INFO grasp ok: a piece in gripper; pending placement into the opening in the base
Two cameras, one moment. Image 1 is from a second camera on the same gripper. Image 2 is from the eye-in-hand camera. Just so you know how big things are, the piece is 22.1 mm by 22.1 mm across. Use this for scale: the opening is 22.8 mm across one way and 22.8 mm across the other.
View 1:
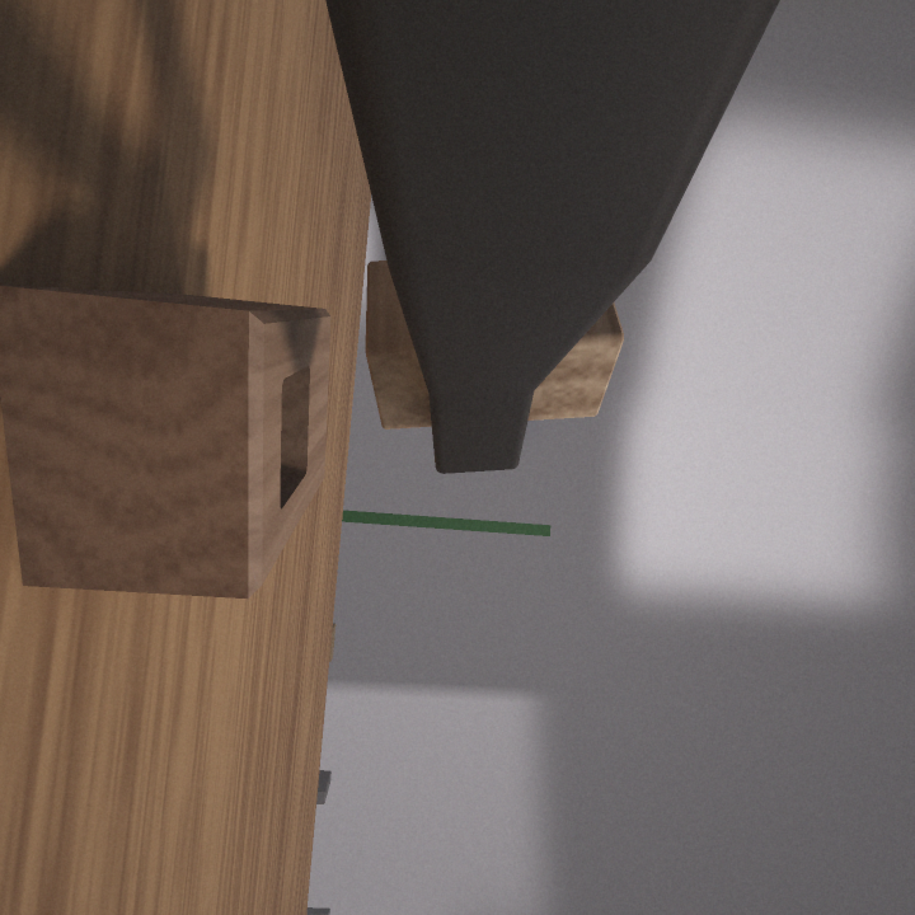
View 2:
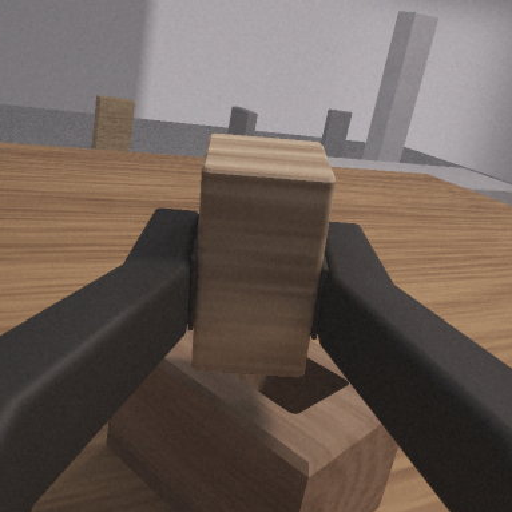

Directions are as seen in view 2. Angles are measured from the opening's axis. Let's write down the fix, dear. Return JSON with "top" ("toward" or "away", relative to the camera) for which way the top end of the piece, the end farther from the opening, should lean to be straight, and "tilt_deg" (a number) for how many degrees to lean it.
{"top": "away", "tilt_deg": 8}
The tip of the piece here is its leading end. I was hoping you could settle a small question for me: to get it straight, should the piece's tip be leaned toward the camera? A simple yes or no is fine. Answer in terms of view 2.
Yes
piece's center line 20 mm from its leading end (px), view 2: (256, 257)
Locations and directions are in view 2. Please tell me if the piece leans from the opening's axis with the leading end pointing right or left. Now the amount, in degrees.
4° right
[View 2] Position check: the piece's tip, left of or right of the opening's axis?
left
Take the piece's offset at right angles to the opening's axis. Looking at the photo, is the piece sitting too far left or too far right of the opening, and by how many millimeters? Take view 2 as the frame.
Too far left, 9.9 mm
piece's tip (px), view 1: (375, 348)
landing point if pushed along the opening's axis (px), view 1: (299, 341)
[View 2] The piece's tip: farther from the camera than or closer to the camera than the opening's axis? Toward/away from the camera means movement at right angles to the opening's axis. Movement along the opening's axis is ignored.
closer
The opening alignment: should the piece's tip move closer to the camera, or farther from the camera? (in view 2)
farther
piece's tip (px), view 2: (248, 341)
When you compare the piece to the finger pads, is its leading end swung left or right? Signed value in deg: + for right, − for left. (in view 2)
0
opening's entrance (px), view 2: (286, 374)
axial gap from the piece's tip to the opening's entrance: 13.6 mm
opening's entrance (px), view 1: (296, 432)
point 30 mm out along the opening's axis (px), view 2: (313, 258)
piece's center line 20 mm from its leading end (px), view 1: (484, 342)
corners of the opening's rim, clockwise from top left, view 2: (219, 365), (279, 340), (351, 383), (294, 416)
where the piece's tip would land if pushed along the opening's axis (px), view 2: (236, 396)
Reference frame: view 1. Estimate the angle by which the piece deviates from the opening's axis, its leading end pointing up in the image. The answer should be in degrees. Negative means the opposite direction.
-9
